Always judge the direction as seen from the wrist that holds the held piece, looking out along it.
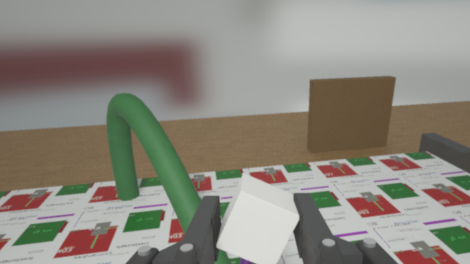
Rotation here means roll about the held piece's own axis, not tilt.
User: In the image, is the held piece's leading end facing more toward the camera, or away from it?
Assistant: away
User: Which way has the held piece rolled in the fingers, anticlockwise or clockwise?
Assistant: clockwise
